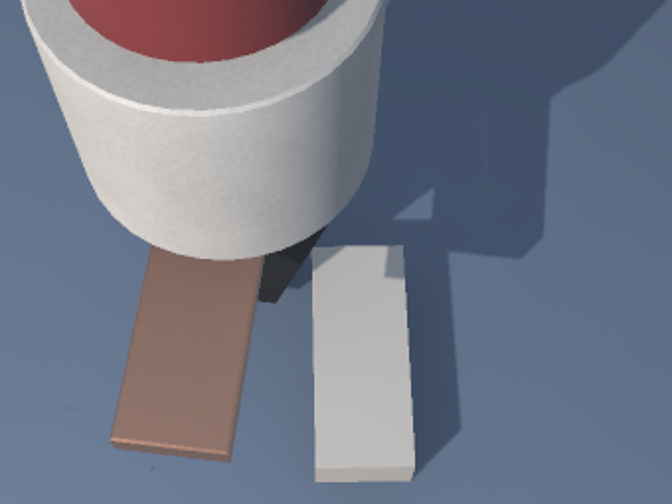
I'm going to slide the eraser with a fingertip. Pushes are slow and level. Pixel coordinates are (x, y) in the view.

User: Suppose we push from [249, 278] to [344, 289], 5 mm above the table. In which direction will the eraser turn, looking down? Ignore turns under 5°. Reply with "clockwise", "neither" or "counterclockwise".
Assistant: clockwise
